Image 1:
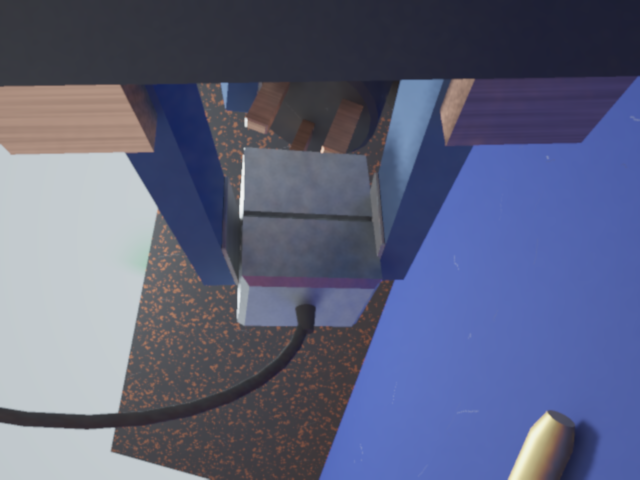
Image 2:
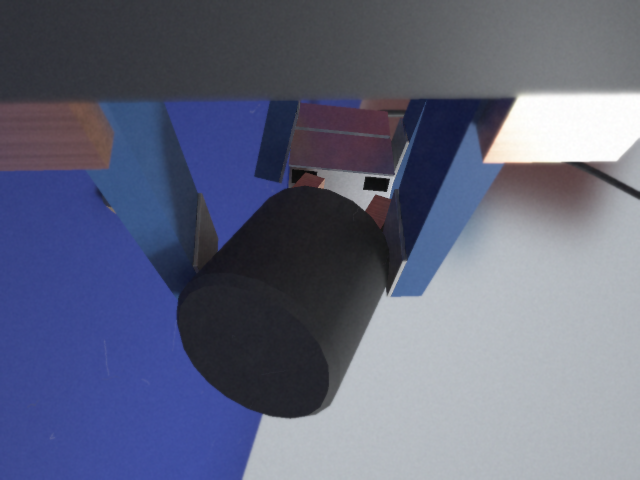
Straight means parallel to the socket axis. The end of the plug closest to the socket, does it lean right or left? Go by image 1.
It leans left.

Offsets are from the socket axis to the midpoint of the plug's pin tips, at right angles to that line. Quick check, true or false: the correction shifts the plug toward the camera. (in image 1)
False

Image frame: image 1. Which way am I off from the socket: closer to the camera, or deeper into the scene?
Closer to the camera.

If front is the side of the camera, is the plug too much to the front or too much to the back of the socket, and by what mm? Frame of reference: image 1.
Too much to the front, 1 mm.

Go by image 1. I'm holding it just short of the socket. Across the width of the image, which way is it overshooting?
To the left.

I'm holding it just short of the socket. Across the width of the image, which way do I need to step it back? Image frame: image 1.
To the right.

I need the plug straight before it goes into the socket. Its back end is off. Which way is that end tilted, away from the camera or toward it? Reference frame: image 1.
Toward the camera.

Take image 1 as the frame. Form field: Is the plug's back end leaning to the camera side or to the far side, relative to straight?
The back end leans 3° to the camera side.
